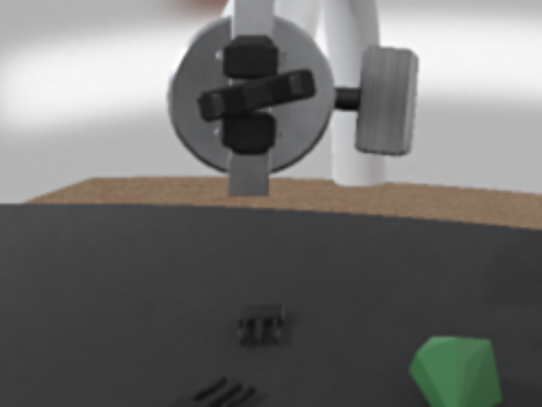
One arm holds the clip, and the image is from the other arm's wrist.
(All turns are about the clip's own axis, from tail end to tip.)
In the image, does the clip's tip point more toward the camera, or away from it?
Toward
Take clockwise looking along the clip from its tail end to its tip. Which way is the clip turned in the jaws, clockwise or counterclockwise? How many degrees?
Clockwise, 14°
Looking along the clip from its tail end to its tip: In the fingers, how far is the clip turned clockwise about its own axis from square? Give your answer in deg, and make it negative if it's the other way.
14
